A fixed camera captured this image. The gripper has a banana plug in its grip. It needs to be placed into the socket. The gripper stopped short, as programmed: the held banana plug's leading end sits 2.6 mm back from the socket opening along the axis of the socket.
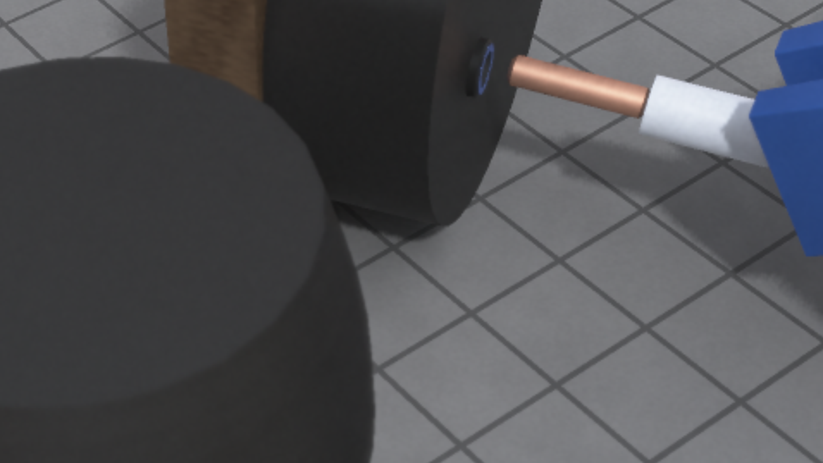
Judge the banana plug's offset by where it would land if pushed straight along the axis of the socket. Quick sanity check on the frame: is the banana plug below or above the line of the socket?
Above
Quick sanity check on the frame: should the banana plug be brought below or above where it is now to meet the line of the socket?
Below
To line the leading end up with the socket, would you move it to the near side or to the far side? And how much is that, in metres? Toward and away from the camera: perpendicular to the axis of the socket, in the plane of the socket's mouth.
Near side, 0.0027 m
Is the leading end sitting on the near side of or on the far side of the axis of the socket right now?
Far side
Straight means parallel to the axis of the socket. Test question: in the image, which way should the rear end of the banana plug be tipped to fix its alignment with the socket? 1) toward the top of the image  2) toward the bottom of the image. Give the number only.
1
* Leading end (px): (510, 68)
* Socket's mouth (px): (485, 69)
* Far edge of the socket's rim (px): (489, 69)
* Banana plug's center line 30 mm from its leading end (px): (743, 129)
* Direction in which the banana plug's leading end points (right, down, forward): [-0.92, -0.30, 0.25]
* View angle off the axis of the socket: 80°
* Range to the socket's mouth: 20.5 cm
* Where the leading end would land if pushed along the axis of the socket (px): (490, 64)
